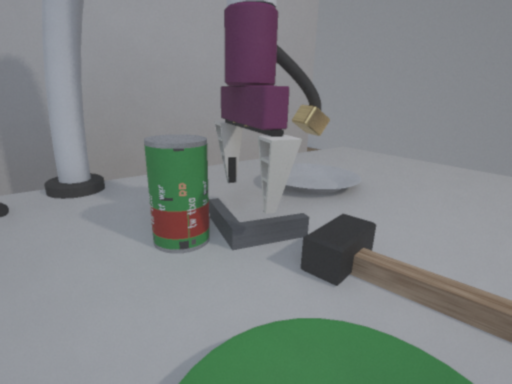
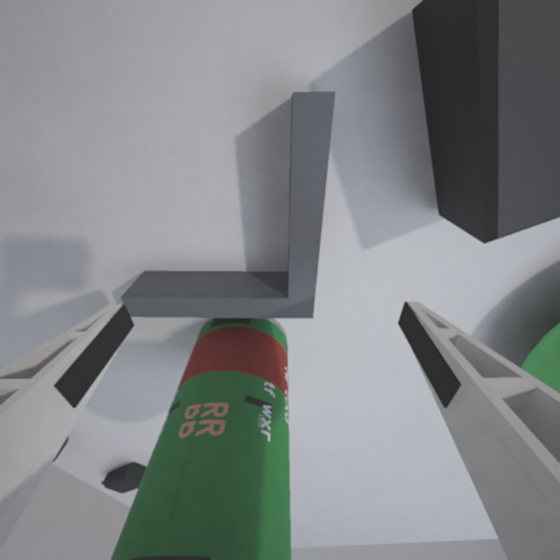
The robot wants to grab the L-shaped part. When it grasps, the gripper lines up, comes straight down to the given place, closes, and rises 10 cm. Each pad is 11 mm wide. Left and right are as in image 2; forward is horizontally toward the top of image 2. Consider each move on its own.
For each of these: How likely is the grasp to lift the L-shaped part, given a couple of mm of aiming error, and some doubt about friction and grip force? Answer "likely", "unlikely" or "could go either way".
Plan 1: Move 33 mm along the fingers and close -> likely
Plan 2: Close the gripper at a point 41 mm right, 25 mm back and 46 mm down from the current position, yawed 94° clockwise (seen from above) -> unlikely
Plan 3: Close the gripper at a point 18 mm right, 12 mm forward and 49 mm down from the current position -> likely
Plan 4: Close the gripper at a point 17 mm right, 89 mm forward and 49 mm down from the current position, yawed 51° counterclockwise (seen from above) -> unlikely
